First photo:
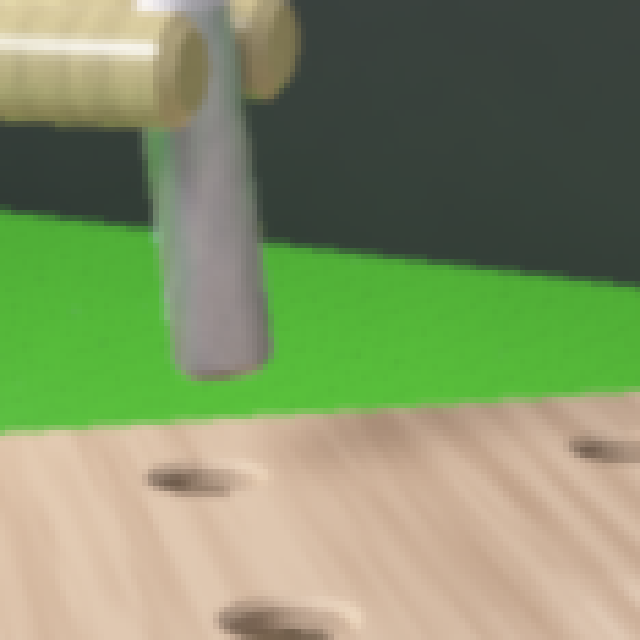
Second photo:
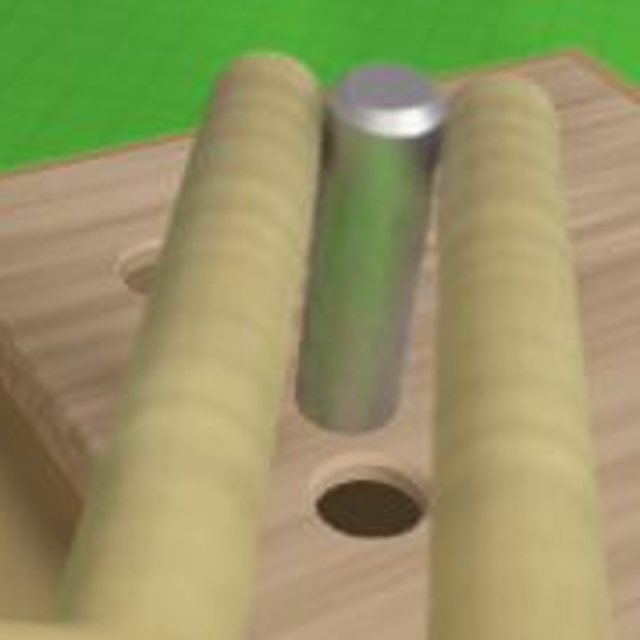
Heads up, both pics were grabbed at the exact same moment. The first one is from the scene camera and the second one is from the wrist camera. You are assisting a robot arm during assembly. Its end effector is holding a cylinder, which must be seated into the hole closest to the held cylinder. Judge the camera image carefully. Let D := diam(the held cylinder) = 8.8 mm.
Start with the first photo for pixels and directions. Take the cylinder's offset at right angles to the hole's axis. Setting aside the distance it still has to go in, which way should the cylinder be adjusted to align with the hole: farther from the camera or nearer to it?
Nearer
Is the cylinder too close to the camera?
No.
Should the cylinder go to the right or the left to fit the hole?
It should go to the left.
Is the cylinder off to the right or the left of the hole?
It's off to the right.
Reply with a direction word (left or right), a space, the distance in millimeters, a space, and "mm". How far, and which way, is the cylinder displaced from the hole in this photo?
right 1.9 mm
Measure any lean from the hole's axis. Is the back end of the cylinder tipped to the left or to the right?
left
